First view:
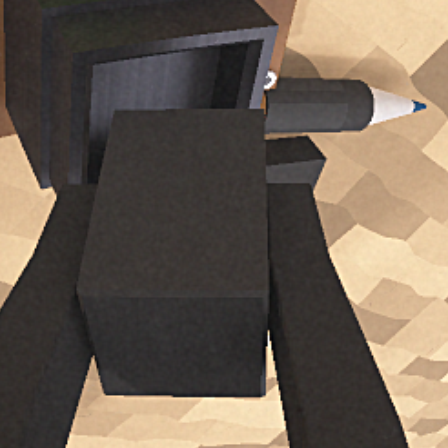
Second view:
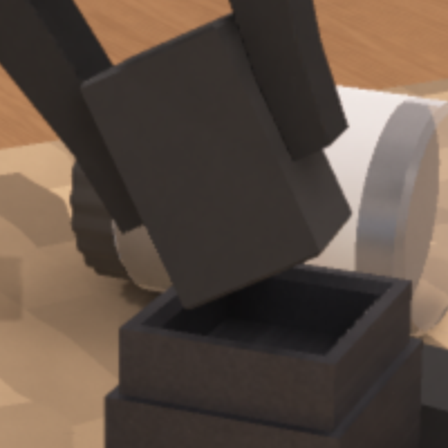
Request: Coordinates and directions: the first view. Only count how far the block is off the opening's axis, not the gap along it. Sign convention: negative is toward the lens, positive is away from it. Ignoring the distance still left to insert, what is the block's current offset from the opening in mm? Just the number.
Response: 3

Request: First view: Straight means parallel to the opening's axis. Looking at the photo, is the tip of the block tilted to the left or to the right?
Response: To the right.

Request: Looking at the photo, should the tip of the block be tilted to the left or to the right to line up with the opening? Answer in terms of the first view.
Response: To the left.

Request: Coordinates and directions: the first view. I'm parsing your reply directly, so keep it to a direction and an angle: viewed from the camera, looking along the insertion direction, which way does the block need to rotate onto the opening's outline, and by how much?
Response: clockwise 10°

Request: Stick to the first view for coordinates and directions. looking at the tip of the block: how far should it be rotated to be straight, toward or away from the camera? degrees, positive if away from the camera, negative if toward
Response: -16°

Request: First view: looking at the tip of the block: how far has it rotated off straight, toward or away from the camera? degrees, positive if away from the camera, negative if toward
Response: +16°
